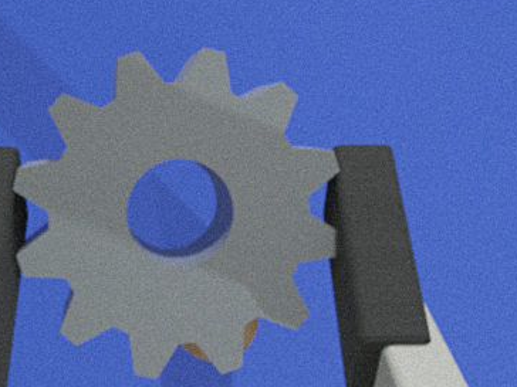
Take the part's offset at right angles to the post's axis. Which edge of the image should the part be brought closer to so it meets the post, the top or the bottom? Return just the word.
bottom
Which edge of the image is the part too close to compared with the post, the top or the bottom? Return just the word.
top
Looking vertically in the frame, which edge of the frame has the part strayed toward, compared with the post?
The top edge
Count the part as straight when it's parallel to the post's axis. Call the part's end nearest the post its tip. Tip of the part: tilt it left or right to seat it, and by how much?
Right by 4°
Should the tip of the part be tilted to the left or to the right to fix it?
The tip should be tilted to the right.
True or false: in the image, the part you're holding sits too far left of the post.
True
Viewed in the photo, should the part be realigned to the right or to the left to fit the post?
Right
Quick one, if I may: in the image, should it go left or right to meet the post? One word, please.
right
